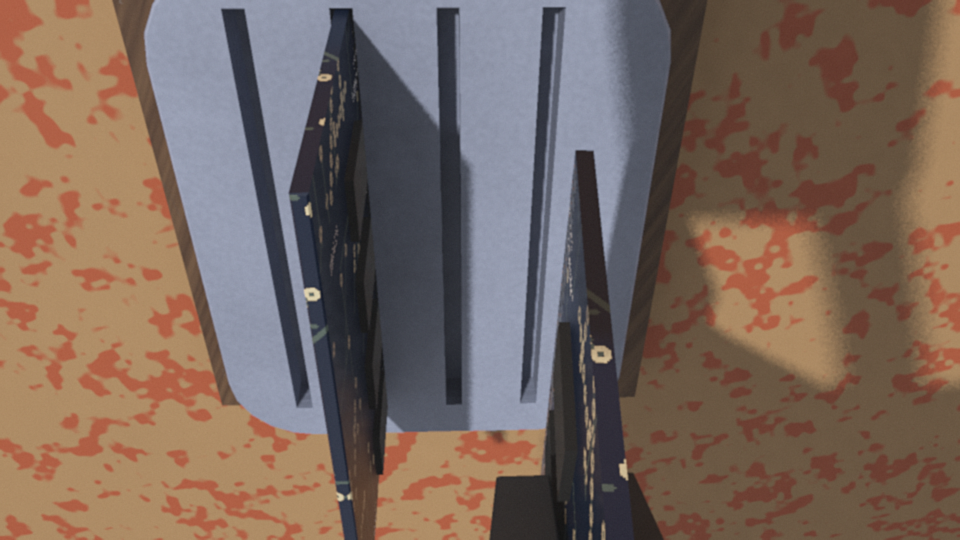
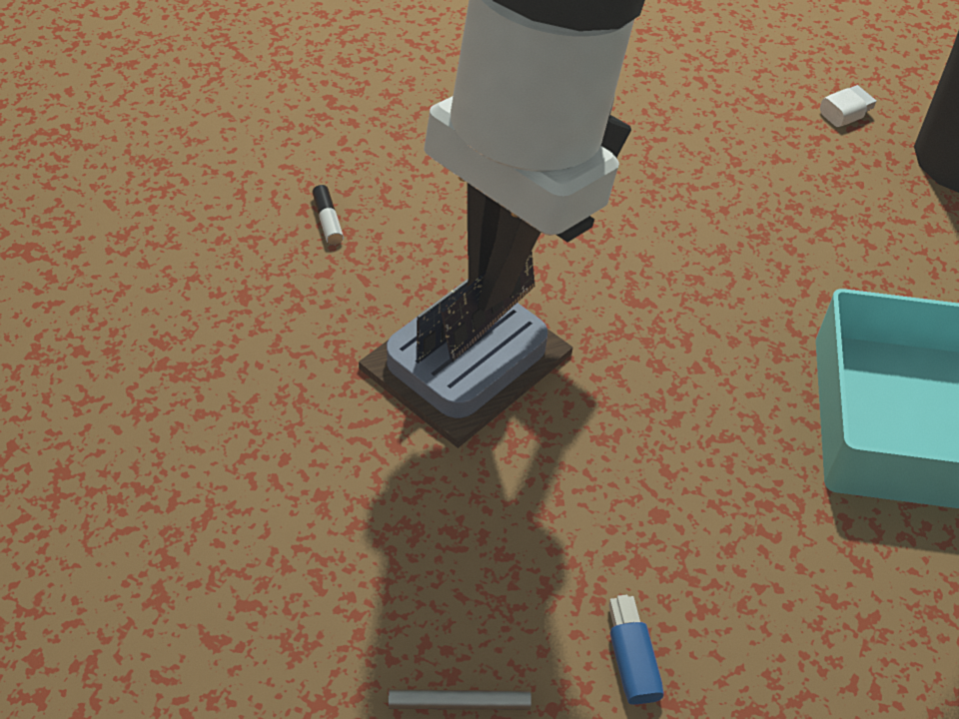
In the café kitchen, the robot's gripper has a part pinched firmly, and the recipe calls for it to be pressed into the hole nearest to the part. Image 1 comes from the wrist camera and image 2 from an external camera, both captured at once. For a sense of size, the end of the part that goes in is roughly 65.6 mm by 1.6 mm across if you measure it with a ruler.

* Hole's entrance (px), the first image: (538, 240)
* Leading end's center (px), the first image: (558, 372)
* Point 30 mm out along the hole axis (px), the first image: (563, 402)
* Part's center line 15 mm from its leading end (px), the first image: (563, 490)
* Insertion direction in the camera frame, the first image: [-0.04, -0.63, 0.78]
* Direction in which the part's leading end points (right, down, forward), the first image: [0.03, -0.73, 0.68]
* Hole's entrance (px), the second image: (490, 353)
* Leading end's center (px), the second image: (493, 323)
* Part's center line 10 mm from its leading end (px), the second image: (491, 311)
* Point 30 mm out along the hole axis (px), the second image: (494, 317)
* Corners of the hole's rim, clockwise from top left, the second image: (446, 385), (529, 321), (532, 323), (450, 388)
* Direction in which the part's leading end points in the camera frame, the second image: [0.09, 0.59, 0.80]
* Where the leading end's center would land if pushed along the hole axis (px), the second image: (490, 353)
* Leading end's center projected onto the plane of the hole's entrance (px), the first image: (538, 240)
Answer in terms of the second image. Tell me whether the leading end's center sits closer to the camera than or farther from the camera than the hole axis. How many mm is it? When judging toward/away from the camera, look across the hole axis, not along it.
0 mm
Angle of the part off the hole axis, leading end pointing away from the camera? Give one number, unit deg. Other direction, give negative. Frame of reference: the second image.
+4
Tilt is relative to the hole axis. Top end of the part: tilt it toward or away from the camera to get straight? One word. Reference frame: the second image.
away
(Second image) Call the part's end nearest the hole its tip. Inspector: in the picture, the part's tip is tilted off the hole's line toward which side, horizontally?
Right
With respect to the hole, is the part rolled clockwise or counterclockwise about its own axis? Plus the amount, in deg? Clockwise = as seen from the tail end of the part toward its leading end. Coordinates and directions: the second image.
0°
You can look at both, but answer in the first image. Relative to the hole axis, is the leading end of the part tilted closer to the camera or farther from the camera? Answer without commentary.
Closer
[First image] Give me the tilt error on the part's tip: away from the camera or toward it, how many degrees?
Toward the camera, 7°
